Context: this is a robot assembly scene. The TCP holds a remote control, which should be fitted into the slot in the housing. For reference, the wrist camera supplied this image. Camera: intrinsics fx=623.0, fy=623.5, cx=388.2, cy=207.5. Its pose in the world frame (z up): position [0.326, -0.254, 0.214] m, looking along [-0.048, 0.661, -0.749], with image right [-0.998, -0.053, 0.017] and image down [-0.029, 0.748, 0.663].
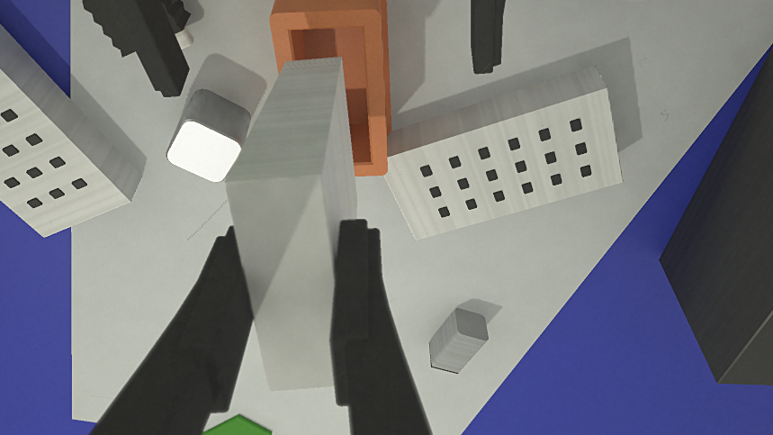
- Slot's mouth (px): [334, 102]
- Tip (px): [323, 133]
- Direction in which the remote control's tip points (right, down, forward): [-0.03, -0.44, 0.90]
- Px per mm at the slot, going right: 2.9
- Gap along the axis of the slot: 18 mm
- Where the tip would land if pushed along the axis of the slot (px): [326, 103]
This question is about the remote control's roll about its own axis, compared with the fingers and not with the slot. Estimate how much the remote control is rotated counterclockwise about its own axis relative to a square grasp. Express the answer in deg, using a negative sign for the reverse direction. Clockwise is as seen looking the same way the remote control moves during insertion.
2
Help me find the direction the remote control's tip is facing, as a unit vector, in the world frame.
[0.00, 0.26, -0.96]
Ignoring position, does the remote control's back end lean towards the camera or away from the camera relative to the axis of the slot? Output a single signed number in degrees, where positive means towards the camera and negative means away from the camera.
15
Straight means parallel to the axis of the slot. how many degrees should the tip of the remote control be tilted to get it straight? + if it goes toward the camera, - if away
+15°
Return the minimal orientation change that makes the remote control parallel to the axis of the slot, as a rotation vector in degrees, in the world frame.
[-15, 0, 0]
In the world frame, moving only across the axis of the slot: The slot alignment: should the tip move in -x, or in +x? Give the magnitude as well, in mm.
-x, 2 mm
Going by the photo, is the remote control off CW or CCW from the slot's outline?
It's off 2° CCW.
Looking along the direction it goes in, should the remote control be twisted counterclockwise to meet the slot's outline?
No.
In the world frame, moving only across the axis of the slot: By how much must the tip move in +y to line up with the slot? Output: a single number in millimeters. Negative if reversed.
0
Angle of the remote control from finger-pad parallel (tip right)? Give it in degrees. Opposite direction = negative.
0
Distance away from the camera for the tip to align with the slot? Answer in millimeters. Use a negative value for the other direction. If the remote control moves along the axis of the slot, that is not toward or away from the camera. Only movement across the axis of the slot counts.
-1
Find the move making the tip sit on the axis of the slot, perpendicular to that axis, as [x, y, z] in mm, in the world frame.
[-2.5, -0.3, 0.0]
